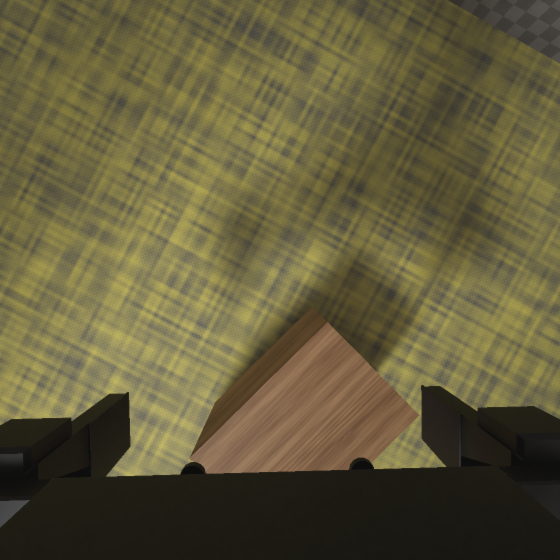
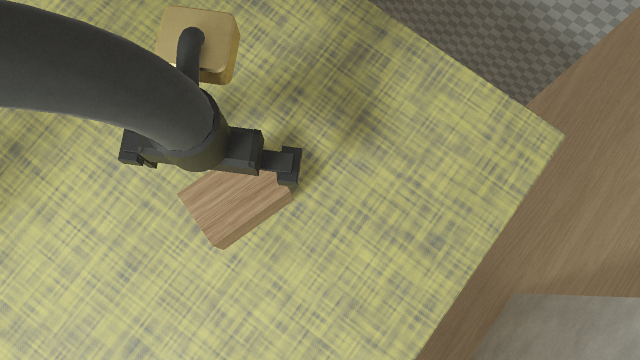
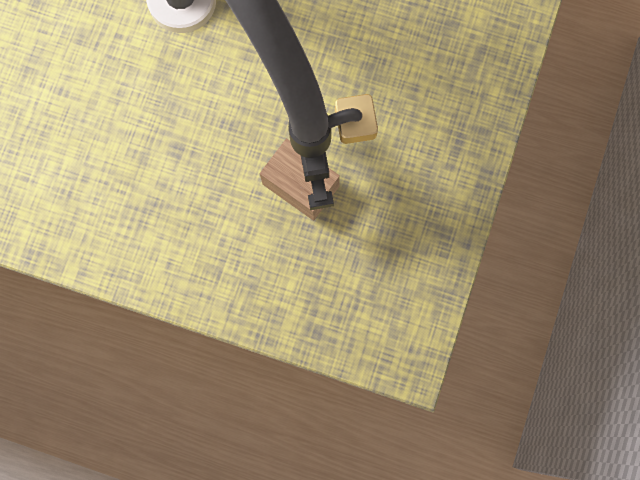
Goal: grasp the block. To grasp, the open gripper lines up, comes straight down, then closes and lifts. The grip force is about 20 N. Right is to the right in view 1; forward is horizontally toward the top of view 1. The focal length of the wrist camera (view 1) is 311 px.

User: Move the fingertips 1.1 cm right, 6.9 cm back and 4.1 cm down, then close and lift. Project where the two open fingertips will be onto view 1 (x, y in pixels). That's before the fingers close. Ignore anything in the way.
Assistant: (192, 519) and (403, 512)

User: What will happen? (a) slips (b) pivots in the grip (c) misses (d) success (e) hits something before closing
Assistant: a

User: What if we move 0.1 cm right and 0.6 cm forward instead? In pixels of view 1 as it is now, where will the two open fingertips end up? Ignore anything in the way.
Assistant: (133, 403) and (425, 396)

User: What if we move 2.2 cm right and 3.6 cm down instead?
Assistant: (213, 383) and (432, 378)

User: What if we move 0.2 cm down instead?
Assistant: (132, 416) and (418, 409)

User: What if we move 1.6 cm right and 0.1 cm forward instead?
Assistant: (175, 415) and (464, 408)

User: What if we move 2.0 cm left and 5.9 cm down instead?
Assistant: (142, 368) and (333, 364)
